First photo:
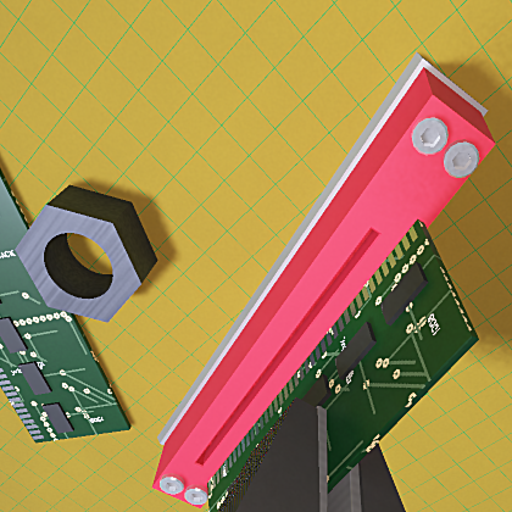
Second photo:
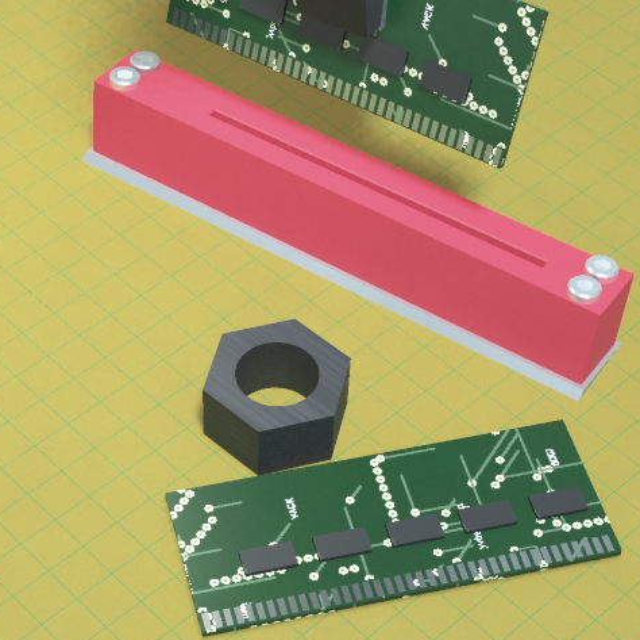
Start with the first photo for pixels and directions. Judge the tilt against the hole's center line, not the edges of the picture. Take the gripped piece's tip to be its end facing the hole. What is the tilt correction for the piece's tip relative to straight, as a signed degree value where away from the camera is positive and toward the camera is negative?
+5°

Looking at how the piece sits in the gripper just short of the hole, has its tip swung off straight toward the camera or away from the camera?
Its tip has swung 5° toward the camera.

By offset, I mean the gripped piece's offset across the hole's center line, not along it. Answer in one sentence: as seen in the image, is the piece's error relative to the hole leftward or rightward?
Its error is rightward.

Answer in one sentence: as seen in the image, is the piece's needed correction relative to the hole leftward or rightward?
Its needed correction is leftward.

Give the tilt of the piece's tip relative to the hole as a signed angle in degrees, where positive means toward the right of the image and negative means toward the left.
-11°

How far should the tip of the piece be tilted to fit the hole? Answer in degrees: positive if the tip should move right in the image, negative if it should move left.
+11°

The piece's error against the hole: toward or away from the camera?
Toward

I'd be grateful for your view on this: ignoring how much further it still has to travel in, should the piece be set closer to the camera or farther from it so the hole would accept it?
farther
